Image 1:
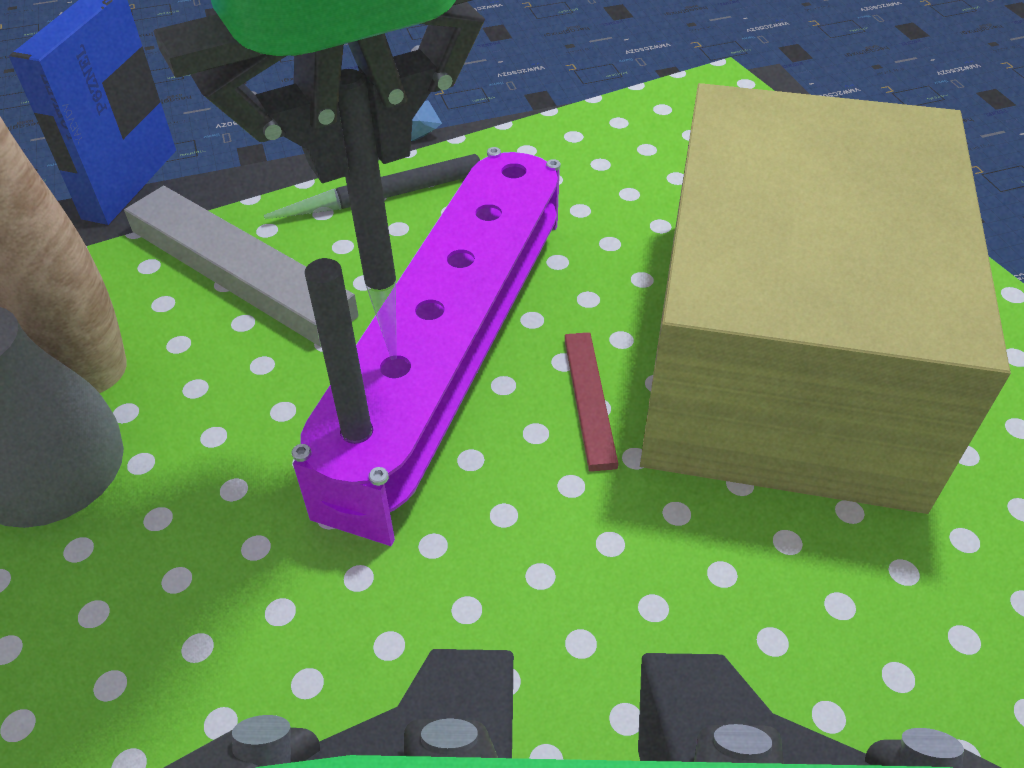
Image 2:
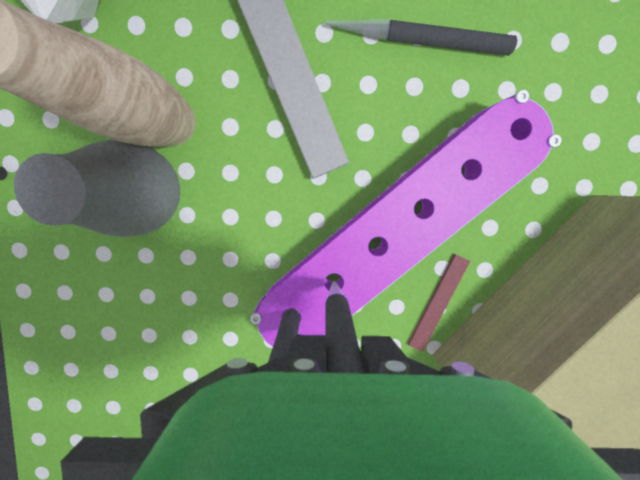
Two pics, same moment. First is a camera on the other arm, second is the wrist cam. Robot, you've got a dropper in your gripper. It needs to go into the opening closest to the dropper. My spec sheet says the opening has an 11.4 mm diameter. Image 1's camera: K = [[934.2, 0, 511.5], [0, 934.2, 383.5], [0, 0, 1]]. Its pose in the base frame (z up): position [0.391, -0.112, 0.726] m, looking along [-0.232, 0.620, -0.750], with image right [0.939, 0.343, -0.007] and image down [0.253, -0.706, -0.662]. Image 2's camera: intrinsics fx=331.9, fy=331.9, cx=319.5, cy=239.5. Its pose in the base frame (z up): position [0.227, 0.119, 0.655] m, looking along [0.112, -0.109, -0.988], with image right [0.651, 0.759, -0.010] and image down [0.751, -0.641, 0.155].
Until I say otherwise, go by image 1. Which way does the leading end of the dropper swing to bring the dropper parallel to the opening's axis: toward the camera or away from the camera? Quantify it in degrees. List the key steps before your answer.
Leading end at (393, 357)
50 mm back along its center line: (375, 249)
If it were straight, that would be at (377, 251)
The difference has a component of 3.1 px away from the camera
At about 2.01 px/mm, that's 3.1 / 2.01 = 1.5 mm
Its rear end leans asin(1.5 / 50) = 2° that way, so its leading end points toward the camera
Final answer: away, 2 deg
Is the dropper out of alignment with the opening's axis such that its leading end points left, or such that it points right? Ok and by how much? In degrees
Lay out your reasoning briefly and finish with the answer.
Leading end at (393, 357)
50 mm back along its center line: (375, 249)
If it were straight, that would be at (377, 251)
The difference has a component of 2.0 px left
At about 3.13 px/mm, that's 2.0 / 3.13 = 0.6 mm
Its rear end leans asin(0.6 / 50) = 1° that way, so its leading end points right
Final answer: right, 1 deg
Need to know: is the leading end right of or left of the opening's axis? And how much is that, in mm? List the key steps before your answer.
Leading end at (393, 357), opening at (395, 366)
Gap along the axis ≈ 4.0 mm
Pushed straight in, it lands at (394, 365)
Its miss has a component of 0.6 px left
Scale that way ≈ 2.76 px/mm
Offset = 0.6 / 2.76 = 0.2 mm
Final answer: left, 0.2 mm
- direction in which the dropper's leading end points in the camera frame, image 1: [0.03, 0.68, 0.73]
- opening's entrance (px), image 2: (334, 282)
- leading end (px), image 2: (334, 283)
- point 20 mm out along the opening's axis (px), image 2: (335, 294)
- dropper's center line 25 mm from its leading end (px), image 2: (335, 296)
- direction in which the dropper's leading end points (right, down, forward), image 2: [0.01, -0.12, 0.99]
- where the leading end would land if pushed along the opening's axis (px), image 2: (334, 281)
